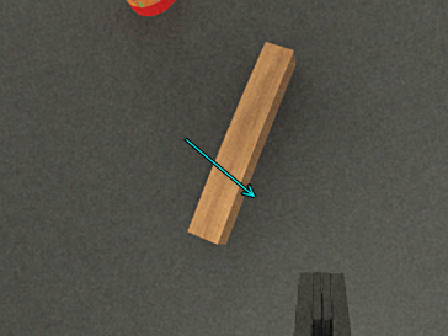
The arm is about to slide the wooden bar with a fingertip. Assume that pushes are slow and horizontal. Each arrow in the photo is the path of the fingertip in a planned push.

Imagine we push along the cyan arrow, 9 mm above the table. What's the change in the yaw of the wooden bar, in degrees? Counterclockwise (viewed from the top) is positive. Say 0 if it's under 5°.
27
